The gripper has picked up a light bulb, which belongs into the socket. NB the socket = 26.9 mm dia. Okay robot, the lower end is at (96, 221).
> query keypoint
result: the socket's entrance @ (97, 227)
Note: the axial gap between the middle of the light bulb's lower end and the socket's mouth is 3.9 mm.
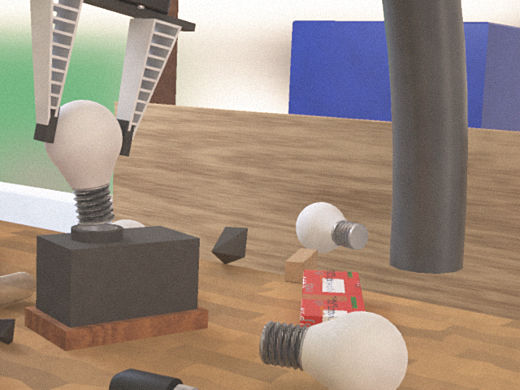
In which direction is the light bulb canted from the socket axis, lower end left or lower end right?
Right

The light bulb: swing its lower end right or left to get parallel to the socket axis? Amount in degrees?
9° left

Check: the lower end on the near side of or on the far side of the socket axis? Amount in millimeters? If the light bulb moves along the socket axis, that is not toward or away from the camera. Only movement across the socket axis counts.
Hard to tell from this view: probably between 10 mm to the near side and 6 mm to the far side. A closer look or another angle would help.

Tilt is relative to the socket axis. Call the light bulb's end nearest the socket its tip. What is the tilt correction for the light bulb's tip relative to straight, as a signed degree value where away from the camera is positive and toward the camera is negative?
-4°

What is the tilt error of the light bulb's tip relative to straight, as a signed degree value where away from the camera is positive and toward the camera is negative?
+4°

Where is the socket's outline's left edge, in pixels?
(77, 227)

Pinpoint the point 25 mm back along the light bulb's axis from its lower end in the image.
(90, 185)

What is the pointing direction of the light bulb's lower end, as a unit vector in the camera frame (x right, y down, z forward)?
[0.11, 0.97, 0.23]

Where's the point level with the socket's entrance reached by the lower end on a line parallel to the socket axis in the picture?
(96, 227)

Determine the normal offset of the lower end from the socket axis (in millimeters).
2
